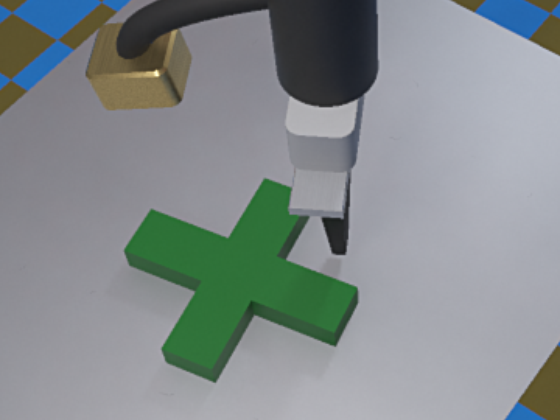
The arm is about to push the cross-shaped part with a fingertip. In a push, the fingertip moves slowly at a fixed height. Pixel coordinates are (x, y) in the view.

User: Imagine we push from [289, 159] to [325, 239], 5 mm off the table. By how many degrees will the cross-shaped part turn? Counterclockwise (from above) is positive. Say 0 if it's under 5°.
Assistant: -25
